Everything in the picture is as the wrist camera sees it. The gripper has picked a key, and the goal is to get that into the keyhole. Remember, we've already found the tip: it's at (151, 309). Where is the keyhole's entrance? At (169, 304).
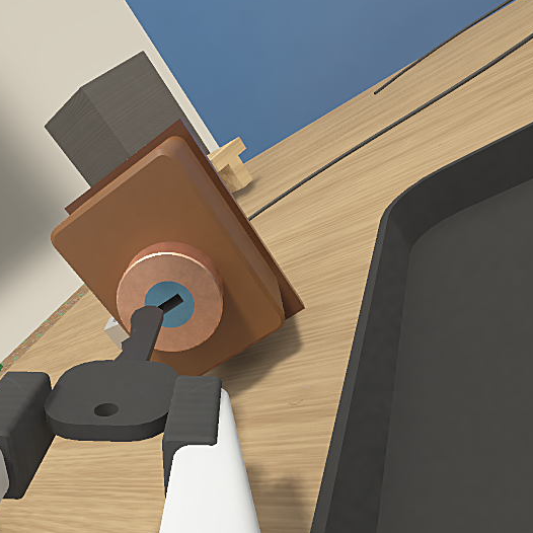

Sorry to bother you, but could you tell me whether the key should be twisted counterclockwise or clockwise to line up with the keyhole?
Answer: Counterclockwise

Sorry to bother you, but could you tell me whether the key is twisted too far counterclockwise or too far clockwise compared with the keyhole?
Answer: Clockwise

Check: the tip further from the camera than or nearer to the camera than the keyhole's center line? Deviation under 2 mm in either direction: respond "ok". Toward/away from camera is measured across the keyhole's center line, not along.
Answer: ok

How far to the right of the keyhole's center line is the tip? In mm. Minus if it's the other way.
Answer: -4.0

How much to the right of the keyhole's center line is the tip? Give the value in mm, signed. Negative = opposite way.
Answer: -4.0

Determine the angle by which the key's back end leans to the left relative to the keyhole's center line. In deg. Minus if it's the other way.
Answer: 1

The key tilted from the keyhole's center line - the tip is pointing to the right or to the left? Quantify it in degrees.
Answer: Right, 1 deg

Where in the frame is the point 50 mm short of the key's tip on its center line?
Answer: (102, 430)

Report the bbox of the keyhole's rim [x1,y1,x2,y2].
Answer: [154, 293, 184, 316]

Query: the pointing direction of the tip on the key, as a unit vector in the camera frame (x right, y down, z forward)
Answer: [0.04, -0.47, 0.88]

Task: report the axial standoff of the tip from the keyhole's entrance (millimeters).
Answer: 8.6 mm

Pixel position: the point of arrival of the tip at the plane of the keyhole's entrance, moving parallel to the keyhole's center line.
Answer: (155, 296)
